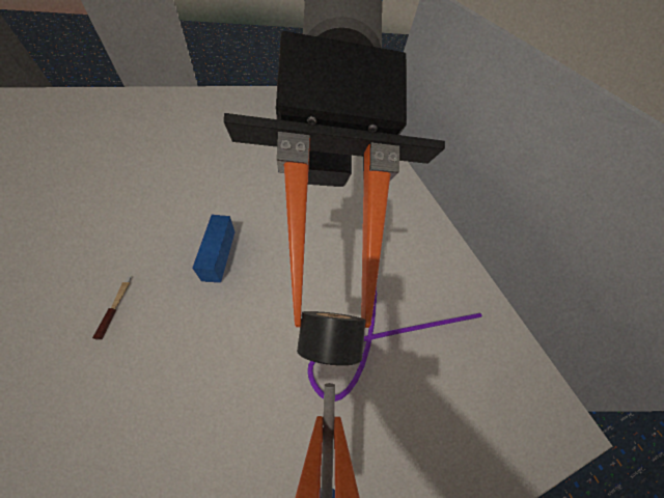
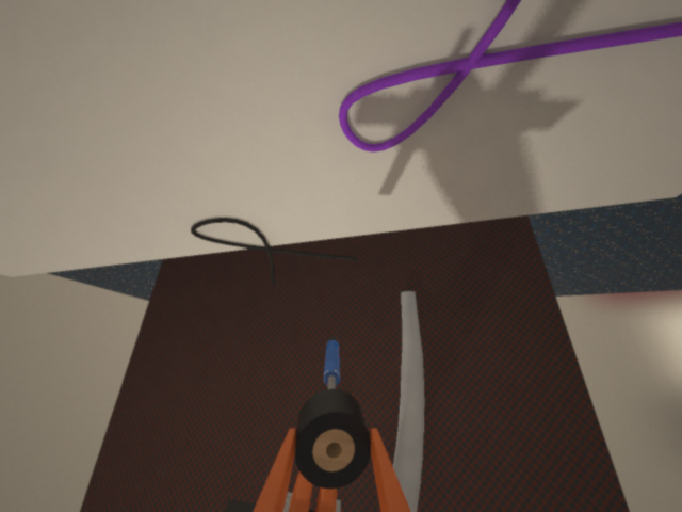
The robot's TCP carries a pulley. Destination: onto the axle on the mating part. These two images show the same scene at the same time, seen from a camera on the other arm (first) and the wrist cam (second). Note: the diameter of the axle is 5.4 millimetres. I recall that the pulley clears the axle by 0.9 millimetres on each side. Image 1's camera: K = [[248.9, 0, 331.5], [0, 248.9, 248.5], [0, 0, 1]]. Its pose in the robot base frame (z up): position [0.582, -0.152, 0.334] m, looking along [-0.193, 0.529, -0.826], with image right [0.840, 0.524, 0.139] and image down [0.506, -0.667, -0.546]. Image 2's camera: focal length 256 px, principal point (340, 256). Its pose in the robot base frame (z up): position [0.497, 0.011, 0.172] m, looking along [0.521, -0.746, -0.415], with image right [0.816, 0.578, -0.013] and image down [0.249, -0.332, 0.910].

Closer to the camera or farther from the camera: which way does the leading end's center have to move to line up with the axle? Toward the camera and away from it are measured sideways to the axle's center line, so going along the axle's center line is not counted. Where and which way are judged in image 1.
Closer
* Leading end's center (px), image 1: (329, 355)
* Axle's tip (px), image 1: (329, 385)
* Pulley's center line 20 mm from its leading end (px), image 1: (333, 316)
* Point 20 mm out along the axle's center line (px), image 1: (331, 342)
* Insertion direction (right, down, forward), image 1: [-0.03, 0.99, -0.16]
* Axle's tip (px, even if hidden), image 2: (330, 418)
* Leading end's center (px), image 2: (330, 420)
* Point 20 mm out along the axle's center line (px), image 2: (329, 444)
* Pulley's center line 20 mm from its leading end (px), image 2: (333, 449)
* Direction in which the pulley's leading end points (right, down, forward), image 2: [-0.11, 0.00, 0.99]
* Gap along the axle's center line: 12.0 mm
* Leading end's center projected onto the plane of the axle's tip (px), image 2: (331, 407)
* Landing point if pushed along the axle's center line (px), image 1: (328, 380)

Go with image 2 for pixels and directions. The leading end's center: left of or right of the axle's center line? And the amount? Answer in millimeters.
Right, 0.2 mm
